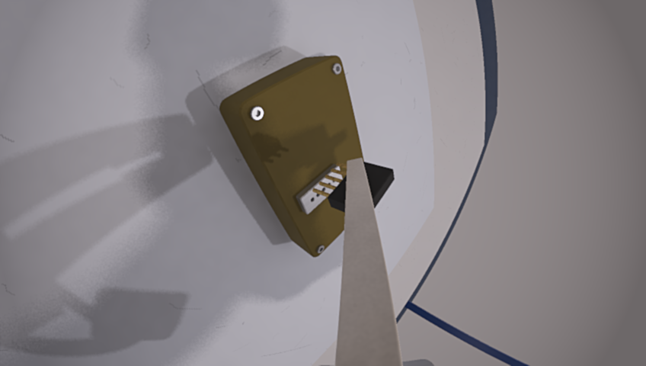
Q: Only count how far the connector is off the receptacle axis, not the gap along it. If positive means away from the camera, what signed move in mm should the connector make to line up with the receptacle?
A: +17.8 mm
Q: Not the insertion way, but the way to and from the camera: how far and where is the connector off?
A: 17.8 mm too close to the camera
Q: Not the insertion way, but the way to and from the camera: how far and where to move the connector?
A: 17.8 mm farther from the camera
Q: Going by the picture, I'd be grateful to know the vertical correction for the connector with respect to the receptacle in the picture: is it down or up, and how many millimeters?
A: Down, 5.0 mm
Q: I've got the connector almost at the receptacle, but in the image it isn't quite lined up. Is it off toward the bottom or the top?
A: top
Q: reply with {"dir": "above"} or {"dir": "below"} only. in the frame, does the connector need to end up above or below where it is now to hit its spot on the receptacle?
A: {"dir": "below"}
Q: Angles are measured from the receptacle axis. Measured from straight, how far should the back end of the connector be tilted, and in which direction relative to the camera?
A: 3°, toward the camera
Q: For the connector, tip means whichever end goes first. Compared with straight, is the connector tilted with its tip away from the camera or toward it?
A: It's tilted with its tip toward the camera.
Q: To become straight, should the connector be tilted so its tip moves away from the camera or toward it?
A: It should be tilted so its tip moves away from the camera.
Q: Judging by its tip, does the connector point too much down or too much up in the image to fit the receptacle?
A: down
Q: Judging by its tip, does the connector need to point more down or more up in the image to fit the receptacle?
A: up
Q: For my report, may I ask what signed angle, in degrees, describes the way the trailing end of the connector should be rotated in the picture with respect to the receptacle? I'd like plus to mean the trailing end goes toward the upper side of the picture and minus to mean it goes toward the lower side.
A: -5°
